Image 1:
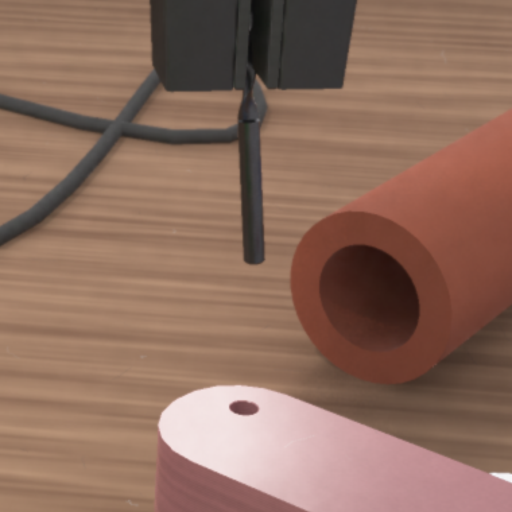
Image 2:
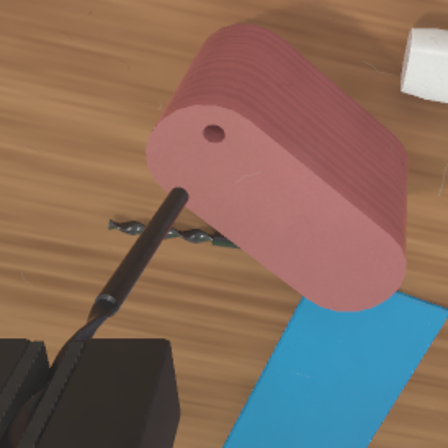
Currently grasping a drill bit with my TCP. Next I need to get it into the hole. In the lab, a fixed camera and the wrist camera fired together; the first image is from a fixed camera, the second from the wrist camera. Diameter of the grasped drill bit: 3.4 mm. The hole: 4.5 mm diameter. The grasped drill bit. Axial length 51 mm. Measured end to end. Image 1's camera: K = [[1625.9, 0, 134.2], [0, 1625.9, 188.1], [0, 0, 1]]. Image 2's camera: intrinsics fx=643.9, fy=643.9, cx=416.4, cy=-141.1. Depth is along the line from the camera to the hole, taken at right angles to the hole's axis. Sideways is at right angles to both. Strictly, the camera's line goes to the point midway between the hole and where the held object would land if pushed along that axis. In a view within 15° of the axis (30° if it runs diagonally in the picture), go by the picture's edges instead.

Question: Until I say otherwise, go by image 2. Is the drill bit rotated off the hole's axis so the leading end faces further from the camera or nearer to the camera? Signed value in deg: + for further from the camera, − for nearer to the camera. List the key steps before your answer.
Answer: If it were straight, the drill bit would be seen about 47° from end-on
It's seen about 41° from end-on
Its back end leans 47 - 41 = 6° nearer to the camera, so its leading end points further from the camera
=> 6

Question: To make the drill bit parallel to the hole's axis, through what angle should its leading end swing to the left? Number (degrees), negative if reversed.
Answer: 7

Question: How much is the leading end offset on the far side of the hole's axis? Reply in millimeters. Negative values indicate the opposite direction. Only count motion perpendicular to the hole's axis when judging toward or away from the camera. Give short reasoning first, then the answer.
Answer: Image 2: leading end at [179, 195], hole at [213, 134]
Image 1: leading end at [254, 262], hole at [244, 407]
Let g be the gap along the axis, d the offset away from image 2's camera, and s the offset to the right in image 2
s ≈ -1.2 mm
In image 2 it looks 10.2 mm out along the axis: 0.67 g + 0.74 d = 10.2
In image 1 it looks 22.4 mm out along the axis: 0.87 g - 0.49 d - 0.09 s = 22.4
Solving: g = 22.1 mm, d = -6.2 mm
=> -6.2
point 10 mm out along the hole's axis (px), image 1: [248, 351]
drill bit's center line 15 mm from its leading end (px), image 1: [250, 168]
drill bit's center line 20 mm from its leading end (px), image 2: [116, 291]
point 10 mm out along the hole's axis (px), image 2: [197, 171]
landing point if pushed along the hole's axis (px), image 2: [219, 108]
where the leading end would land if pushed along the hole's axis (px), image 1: [245, 387]
